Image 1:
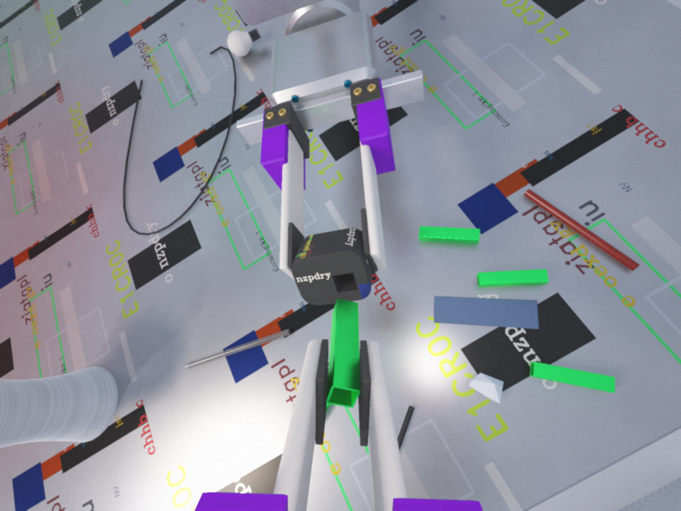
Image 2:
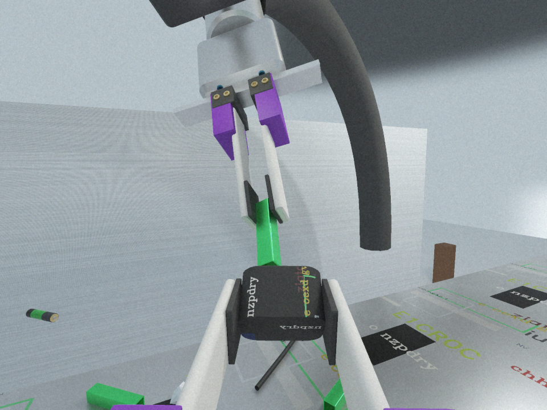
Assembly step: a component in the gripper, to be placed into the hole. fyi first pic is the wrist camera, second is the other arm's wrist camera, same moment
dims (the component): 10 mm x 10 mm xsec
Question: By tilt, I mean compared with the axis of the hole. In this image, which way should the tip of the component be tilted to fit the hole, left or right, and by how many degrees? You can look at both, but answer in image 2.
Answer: Left, 5 degrees
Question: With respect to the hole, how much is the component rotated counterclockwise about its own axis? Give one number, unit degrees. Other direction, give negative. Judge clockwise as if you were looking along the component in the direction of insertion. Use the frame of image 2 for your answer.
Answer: -29
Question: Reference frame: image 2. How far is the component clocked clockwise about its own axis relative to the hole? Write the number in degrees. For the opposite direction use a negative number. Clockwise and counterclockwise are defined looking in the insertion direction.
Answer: 29
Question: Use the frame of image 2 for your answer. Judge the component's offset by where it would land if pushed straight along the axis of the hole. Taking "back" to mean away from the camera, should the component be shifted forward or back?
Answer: forward
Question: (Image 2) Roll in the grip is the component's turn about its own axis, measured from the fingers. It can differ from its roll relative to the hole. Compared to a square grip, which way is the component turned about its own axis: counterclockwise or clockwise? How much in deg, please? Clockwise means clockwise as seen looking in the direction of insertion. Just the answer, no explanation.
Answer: clockwise, 13°
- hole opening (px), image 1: (345, 282)
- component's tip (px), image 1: (345, 308)
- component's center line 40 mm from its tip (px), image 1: (343, 381)
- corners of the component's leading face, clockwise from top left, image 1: (337, 298), (358, 302), (352, 318), (332, 314)
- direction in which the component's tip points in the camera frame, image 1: [0.02, -0.53, 0.84]
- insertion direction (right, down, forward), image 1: [0.11, -0.55, 0.83]
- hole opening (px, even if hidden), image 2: (268, 282)
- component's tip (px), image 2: (269, 267)
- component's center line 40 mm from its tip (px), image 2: (265, 212)
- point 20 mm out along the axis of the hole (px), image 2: (269, 249)
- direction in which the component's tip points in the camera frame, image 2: [0.08, 0.73, -0.67]
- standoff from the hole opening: 12.3 mm
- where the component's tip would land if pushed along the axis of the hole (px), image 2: (269, 288)
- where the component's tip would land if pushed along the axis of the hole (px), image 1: (347, 292)
